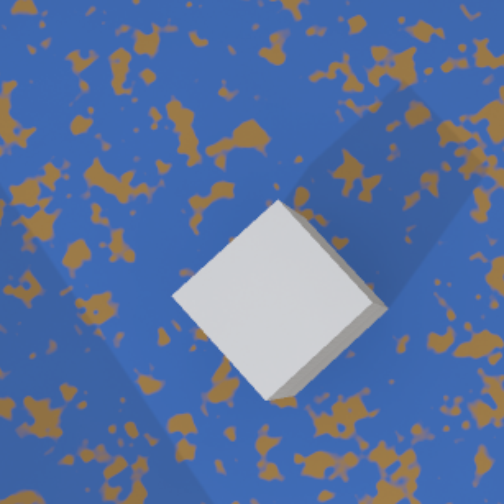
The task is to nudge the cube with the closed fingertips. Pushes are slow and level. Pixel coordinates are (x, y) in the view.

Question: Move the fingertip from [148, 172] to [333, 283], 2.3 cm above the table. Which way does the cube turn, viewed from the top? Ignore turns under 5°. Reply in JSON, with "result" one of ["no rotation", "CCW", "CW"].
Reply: {"result": "CW"}
